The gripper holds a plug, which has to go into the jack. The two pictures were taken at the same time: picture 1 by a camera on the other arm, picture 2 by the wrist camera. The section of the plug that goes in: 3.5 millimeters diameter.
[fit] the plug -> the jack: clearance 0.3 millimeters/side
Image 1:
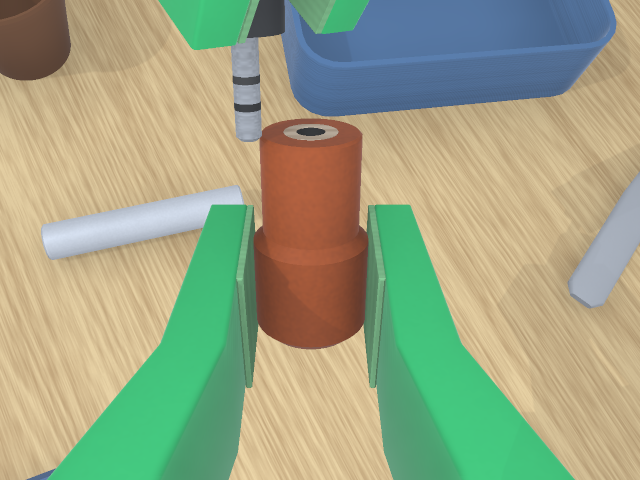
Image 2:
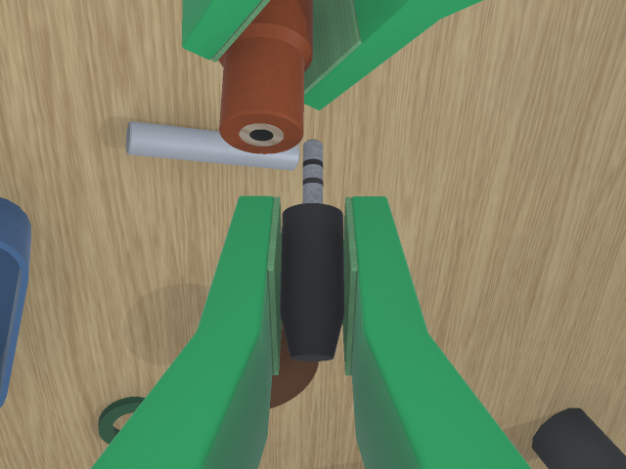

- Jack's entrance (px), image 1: (310, 131)
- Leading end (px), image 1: (249, 139)
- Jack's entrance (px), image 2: (261, 135)
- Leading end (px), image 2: (313, 142)
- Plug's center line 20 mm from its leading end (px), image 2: (312, 248)
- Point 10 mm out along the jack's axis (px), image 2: (259, 187)
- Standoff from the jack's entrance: 0.2 mm
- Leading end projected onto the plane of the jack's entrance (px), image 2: (313, 141)
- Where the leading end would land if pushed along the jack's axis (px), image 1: (249, 140)
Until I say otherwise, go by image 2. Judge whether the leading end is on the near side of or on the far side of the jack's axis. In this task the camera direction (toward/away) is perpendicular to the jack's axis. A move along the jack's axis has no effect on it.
Far side
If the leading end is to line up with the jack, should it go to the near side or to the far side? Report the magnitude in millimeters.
1.9 mm to the near side
